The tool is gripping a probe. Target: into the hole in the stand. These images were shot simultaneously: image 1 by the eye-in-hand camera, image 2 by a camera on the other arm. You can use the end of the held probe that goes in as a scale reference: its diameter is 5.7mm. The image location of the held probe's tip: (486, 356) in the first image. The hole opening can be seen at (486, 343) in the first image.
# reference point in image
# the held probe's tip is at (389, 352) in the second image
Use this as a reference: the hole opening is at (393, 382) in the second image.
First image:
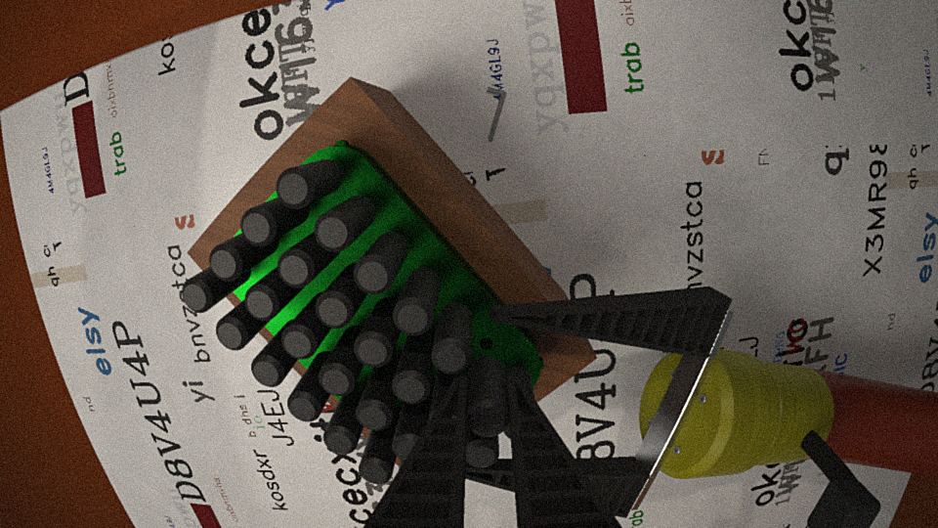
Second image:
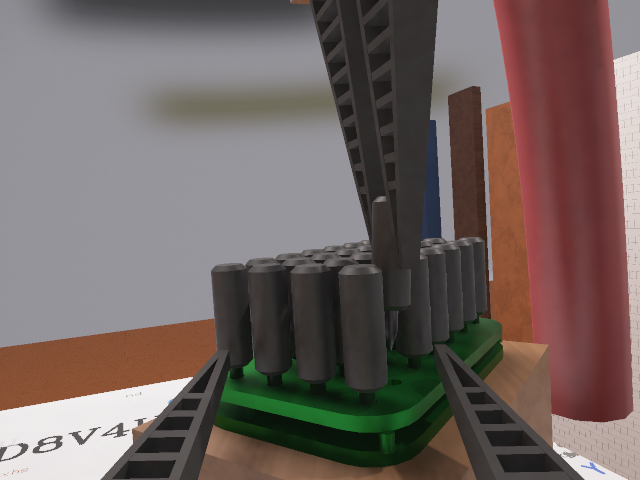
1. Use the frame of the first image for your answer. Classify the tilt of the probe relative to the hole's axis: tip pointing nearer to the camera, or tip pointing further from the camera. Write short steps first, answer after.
If it were straight, the probe would be seen about 26° from end-on
It's seen about 22° from end-on
Its back end leans 26 - 22 = 4° nearer to the camera, so its tip points further from the camera
Final answer: further
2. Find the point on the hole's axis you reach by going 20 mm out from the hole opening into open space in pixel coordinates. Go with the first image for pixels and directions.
(486, 363)
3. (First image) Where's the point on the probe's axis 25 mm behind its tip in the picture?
(486, 380)
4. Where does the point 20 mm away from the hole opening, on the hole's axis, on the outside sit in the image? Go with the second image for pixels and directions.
(390, 329)
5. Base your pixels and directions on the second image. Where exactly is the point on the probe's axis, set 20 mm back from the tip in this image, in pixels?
(390, 298)
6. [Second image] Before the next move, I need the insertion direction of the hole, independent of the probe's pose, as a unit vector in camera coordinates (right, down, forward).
[0.06, 1.00, 0.05]
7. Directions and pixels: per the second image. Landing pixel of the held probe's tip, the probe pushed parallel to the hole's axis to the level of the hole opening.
(391, 382)
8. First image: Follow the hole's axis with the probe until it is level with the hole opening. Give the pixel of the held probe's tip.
(485, 345)
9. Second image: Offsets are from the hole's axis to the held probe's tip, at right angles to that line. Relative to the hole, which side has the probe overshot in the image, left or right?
Left
